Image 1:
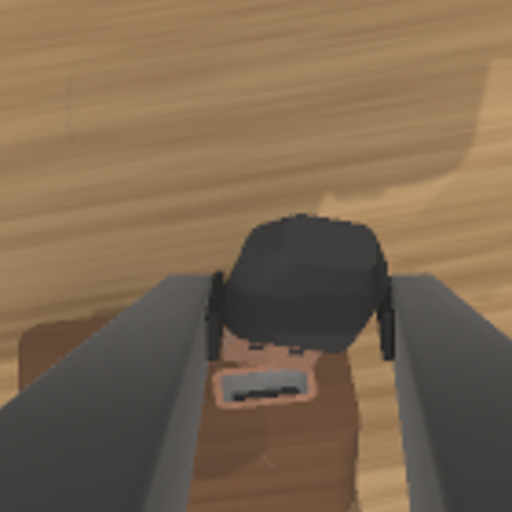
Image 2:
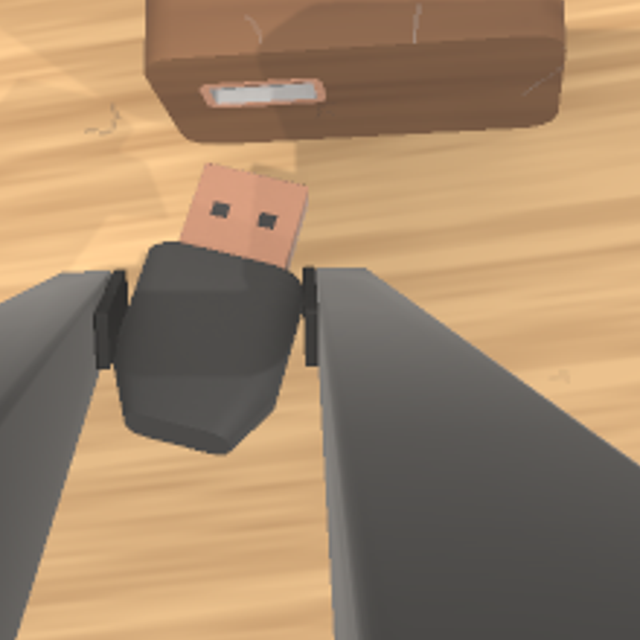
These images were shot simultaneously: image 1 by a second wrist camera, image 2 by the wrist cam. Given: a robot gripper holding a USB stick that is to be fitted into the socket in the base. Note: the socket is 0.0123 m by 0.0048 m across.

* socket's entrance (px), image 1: (264,384)
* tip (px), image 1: (266,351)
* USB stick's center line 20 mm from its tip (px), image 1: (305,285)
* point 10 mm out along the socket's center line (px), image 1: (263,341)
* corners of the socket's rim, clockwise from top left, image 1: (220,376), (304,366), (309,393), (223,403)
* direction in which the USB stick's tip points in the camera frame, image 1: [-0.26, 0.43, 0.86]
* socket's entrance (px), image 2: (263,93)
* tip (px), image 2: (257,183)
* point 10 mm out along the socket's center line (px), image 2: (262,173)
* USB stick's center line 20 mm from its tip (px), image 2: (207,338)
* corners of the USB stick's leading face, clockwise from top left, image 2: (205,160), (309,185), (308,206), (207,182)
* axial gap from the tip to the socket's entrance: 13 mm
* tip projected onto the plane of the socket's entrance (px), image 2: (258,80)
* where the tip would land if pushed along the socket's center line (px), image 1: (267,406)

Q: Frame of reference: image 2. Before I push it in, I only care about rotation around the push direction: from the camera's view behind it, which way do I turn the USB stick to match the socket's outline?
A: Counterclockwise

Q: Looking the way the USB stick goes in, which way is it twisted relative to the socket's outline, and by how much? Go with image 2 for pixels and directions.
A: Clockwise, 8°

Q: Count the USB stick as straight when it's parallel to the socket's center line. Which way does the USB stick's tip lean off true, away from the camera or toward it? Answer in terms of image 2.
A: Away

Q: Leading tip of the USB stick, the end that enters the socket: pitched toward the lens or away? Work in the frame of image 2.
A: Away

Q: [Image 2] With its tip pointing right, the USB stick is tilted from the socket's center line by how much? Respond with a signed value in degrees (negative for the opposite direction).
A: +15

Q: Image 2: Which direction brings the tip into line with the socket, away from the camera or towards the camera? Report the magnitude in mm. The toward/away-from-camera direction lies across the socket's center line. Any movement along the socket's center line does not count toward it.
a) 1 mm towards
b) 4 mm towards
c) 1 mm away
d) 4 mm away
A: d

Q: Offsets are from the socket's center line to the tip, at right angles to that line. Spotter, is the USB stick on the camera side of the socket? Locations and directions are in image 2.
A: Yes
